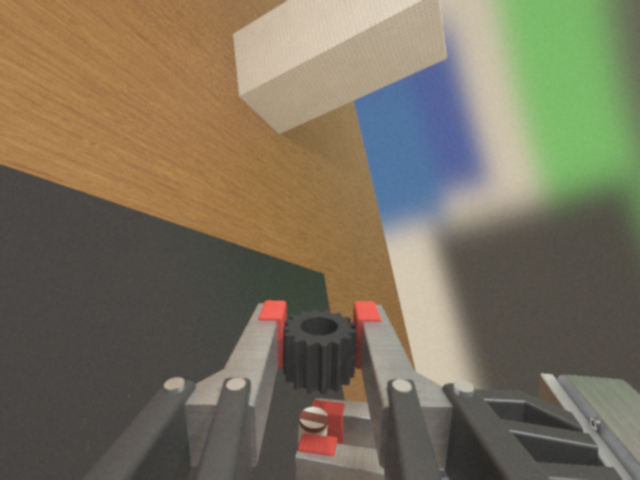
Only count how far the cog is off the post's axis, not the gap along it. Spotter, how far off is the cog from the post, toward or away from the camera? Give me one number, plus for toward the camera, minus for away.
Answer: +8.2 mm
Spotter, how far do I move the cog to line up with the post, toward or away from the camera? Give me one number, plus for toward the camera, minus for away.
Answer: -8.2 mm
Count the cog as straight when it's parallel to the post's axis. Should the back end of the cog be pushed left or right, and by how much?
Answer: Right, 3°
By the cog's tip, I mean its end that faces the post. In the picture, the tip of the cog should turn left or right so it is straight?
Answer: left
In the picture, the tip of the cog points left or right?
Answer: right
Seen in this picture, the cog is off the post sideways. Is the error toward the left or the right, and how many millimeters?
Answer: Toward the right, 0.7 mm
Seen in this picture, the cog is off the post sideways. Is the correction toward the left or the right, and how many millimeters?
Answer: Toward the left, 0.7 mm
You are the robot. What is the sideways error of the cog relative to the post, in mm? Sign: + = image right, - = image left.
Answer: +0.7 mm
